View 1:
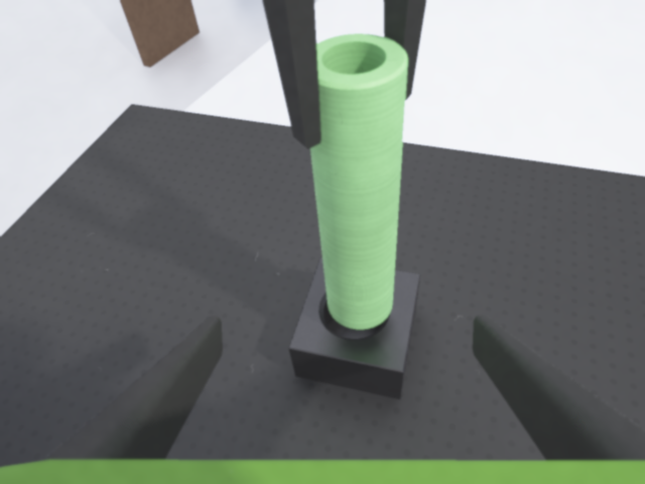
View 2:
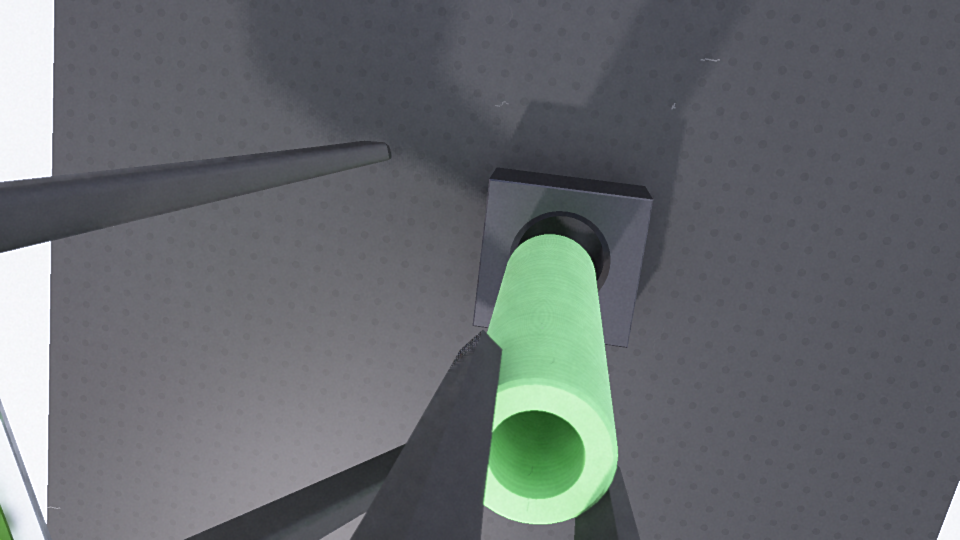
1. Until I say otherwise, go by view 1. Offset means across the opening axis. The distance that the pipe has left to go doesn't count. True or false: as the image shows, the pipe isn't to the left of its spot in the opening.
True

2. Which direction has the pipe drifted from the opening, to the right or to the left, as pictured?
It has drifted to the right.

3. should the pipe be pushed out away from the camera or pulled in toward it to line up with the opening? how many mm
pushed out away from the camera, 3.1 mm

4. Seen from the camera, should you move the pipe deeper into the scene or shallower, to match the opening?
Deeper
